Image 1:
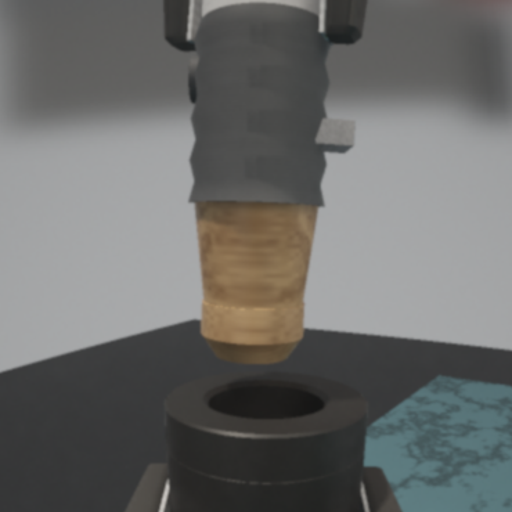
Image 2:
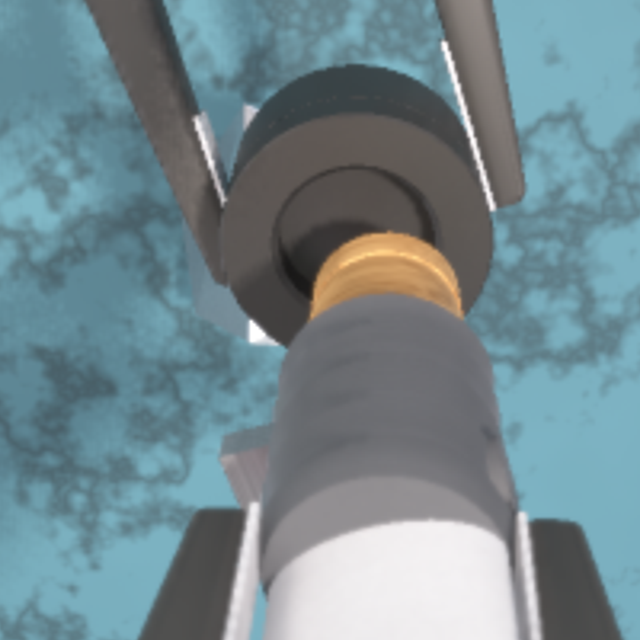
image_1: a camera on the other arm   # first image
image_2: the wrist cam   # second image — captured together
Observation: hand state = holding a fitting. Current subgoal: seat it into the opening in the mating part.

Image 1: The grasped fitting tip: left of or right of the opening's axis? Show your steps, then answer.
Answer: Tip at [251, 354], opening at [266, 397]
Gap along the axis ≈ 6.7 mm
Pushed straight in, it lands at [251, 391]
Its miss has a component of 15.0 px left
Scale that way ≈ 5.69 px/mm
Offset = 15.0 / 5.69 = 2.6 mm
=> left
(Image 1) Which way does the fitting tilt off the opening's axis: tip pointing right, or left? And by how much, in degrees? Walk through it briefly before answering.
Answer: Tip at [251, 354]
50 mm back along its center line: [261, 68]
If it were straight, that would be at [253, 68]
The difference has a component of 7.9 px right
At about 5.98 px/mm, that's 7.9 / 5.98 = 1.3 mm
Its rear end leans asin(1.3 / 50) = 1° that way, so its tip points left
=> 1° left
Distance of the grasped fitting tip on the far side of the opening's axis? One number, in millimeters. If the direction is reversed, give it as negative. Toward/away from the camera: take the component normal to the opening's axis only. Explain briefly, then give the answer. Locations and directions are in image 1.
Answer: Image 1: tip at [251, 354], opening at [266, 397]
Image 2: tip at [386, 286], opening at [356, 246]
Let g be the gap along the axis, d the offset away from image 1's camera, and s the offset to the right in image 1
s ≈ -2.6 mm
In image 1 it looks 7.5 mm out along the axis: 0.95 g + 0.31 d = 7.5
In image 2 it looks 5.1 mm out along the axis: 0.39 g + 0.88 d + 0.27 s = 5.1
Solving: g = 6.7 mm, d = 3.6 mm
=> 3.6
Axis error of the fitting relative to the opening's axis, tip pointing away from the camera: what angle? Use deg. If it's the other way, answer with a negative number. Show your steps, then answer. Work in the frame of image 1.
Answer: If it were straight, the fitting would be seen about 76° from end-on
It's seen about 76° from end-on
Its rear end leans 76 - 76 = 0°
=> 0
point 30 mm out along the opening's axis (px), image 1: [268, 220]
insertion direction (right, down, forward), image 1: [-0.01, 0.95, 0.31]
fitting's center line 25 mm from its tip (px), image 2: [386, 386]
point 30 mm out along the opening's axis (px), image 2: [358, 357]
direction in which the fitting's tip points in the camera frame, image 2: [0.00, -0.49, 0.87]
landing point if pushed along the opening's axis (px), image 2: [384, 264]
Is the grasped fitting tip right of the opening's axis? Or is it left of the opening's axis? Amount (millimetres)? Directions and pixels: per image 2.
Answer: 3.5 mm right
